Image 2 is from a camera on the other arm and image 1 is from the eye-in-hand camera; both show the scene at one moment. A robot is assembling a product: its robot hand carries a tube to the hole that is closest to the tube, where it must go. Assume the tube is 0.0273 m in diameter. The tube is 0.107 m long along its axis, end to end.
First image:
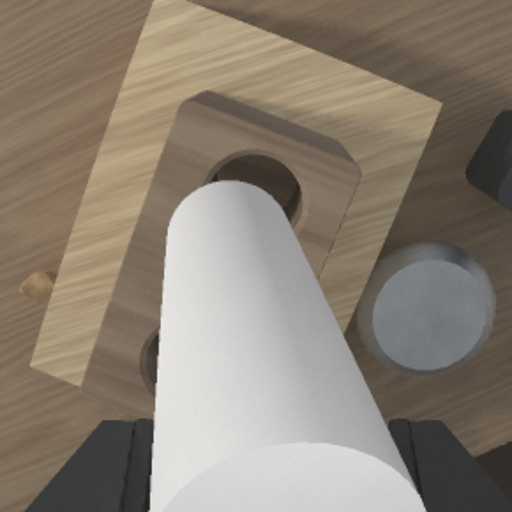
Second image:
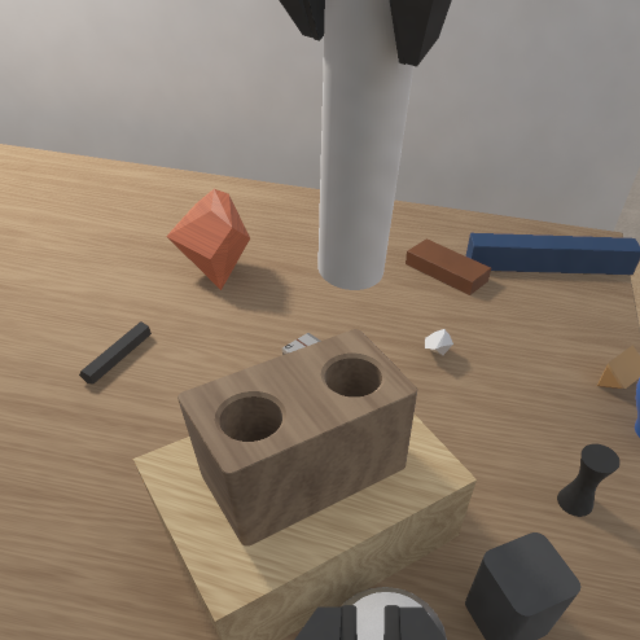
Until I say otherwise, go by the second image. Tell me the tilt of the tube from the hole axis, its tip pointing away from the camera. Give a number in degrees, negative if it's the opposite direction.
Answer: +6
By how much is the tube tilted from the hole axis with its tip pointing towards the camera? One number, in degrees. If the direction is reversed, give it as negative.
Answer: -6
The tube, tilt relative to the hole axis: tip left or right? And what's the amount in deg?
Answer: Left, 3°
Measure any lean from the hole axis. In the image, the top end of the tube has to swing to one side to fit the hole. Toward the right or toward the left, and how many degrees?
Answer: Toward the left, 3°
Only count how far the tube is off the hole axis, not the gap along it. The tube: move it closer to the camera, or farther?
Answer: Closer
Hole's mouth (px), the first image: (254, 203)
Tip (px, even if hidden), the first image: (228, 240)
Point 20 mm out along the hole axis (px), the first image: (252, 218)
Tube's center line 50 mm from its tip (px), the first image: (245, 329)
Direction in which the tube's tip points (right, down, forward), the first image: [-0.11, -0.27, 0.96]
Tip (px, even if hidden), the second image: (350, 270)
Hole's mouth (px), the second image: (353, 374)
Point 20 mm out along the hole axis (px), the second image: (354, 341)
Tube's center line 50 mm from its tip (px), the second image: (361, 147)
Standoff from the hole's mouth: 53.4 mm
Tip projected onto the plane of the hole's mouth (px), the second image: (348, 368)
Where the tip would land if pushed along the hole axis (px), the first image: (238, 196)
